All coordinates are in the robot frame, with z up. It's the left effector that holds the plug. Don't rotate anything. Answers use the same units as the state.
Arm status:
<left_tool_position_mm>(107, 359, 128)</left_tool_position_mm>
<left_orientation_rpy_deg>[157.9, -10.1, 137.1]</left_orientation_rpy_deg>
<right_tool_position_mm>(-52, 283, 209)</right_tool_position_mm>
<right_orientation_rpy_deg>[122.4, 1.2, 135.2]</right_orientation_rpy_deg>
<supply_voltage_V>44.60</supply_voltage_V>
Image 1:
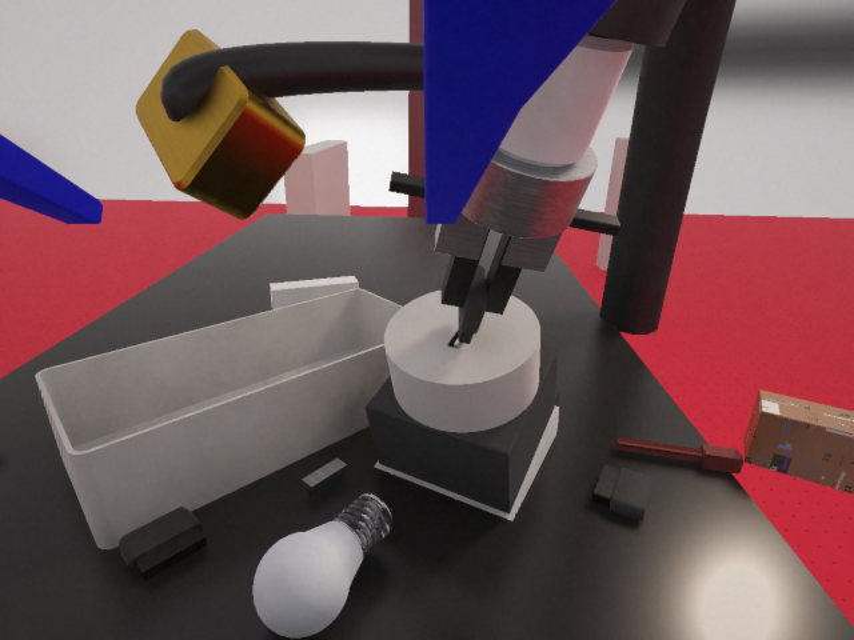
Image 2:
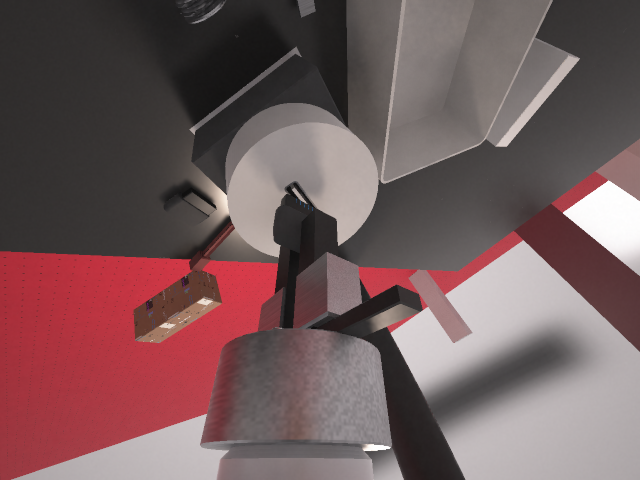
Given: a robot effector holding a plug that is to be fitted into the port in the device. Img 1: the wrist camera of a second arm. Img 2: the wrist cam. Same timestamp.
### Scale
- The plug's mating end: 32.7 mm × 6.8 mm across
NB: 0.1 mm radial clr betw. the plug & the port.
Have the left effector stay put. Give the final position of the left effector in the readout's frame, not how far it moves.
(107, 359, 128)
